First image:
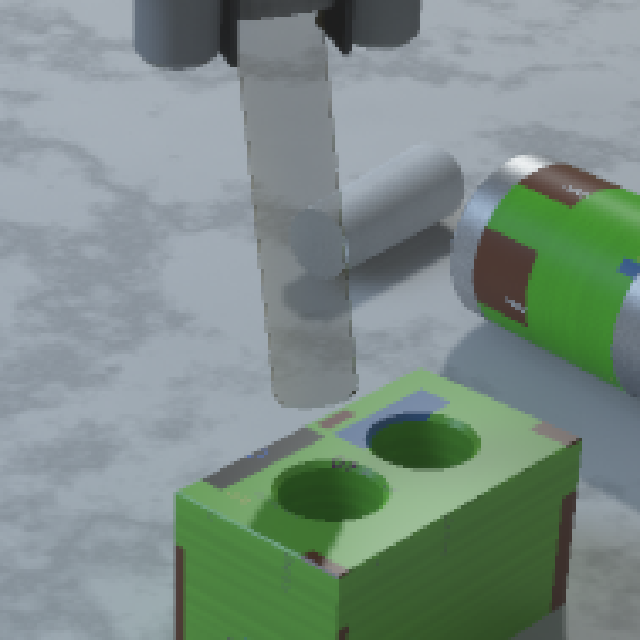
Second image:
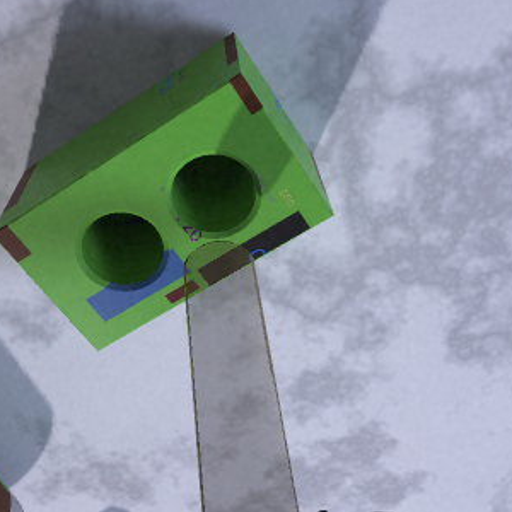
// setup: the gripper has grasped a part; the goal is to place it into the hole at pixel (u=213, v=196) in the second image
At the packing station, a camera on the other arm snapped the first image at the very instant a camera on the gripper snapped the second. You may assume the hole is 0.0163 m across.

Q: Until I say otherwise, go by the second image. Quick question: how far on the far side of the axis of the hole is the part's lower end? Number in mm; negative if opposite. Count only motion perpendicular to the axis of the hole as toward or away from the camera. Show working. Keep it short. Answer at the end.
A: The second image: tip at x=218, y=264, hole at x=213, y=196
The first image: tip at x=315, y=397, hole at x=330, y=490
Let g be the gap along the axis, d the offset away from the second image's camera, and s the offset to the right in the second image
s ≈ 0.4 mm
In the second image it looks 12.3 mm out along the axis: 0.42 g + 0.91 d = 12.3
In the first image it looks 14.1 mm out along the axis: 0.86 g + 0.49 d - 0.15 s = 14.1
Solving: g = 11.9 mm, d = 8.0 mm
Answer: 8.0
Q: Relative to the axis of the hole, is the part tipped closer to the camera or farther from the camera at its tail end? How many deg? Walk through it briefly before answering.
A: Tip at x=218, y=264
30 mm back along its center line: x=236, y=401
If it were straight, that would be at x=222, y=367
The difference has a component of 38.7 px farther from the camera
At about 5.35 px/mm, that's 38.7 / 5.35 = 7.2 mm
Its tail end leans asin(7.2 / 30) = 14° that way, so its tip points closer to the camera
Answer: Farther, 14°
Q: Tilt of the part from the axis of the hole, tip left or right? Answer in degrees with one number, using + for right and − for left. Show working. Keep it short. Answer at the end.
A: Tip at x=218, y=264
30 mm back along its center line: x=236, y=401
If it were straight, that would be at x=222, y=367
The difference has a component of 12.3 px right
At about 6.74 px/mm, that's 12.3 / 6.74 = 1.8 mm
Its tail end leans asin(1.8 / 30) = 3° that way, so its tip points left
Answer: -3
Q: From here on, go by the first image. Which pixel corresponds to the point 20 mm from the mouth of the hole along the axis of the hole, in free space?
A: x=335, y=374
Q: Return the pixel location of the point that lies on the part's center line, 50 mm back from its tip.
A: x=283, y=67
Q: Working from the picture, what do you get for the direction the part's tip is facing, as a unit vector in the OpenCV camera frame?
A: [0.12, 0.93, 0.35]
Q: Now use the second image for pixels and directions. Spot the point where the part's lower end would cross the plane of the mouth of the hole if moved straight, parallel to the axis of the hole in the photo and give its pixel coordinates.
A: x=217, y=234
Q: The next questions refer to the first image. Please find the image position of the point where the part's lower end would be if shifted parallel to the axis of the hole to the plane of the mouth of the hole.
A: x=313, y=464
